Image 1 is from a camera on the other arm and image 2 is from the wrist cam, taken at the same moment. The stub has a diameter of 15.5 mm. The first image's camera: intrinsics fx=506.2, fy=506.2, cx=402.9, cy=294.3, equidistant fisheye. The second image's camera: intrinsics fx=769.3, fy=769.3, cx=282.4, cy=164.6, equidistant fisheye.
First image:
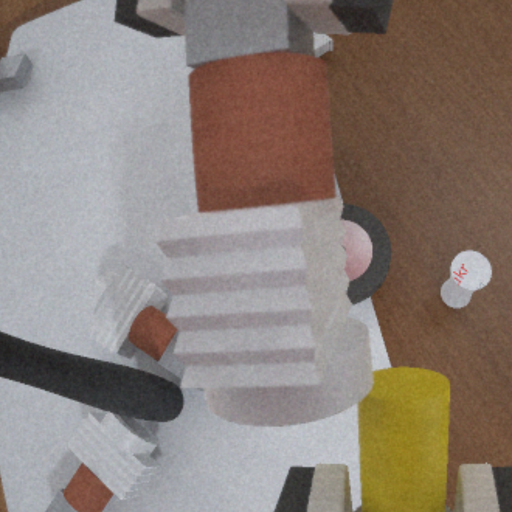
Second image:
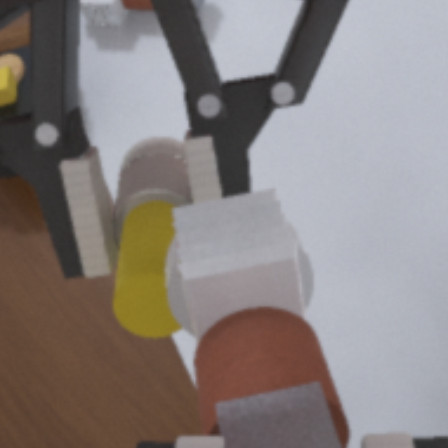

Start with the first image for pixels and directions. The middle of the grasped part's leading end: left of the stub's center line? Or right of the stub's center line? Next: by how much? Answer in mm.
left, 18.2 mm

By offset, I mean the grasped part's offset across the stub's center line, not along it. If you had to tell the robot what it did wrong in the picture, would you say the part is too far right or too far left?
I'd say it's too far left.

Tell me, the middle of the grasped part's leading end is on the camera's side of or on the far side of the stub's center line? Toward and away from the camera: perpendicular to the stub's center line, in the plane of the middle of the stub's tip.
camera's side

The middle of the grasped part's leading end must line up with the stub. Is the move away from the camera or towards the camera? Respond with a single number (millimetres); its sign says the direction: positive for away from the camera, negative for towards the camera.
+5.7

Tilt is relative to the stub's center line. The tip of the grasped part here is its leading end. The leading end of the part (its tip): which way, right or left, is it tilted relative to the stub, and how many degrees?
Right, 3.9°
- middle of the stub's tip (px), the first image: [403, 382]
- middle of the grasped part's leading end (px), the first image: [289, 388]
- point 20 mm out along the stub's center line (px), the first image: [403, 263]
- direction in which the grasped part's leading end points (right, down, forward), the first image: [0.07, 0.97, 0.23]
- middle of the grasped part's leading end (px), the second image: [235, 265]
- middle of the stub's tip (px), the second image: [153, 306]
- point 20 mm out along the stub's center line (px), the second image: [150, 376]
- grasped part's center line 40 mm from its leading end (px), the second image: [269, 411]
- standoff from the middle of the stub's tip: 1.9 mm
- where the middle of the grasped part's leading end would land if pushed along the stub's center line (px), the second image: [235, 259]
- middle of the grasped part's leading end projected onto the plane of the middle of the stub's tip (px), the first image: [290, 399]

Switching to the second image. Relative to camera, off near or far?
Near

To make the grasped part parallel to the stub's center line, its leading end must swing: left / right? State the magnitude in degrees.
right, 3.4 deg

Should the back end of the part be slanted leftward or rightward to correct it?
It should be slanted leftward.
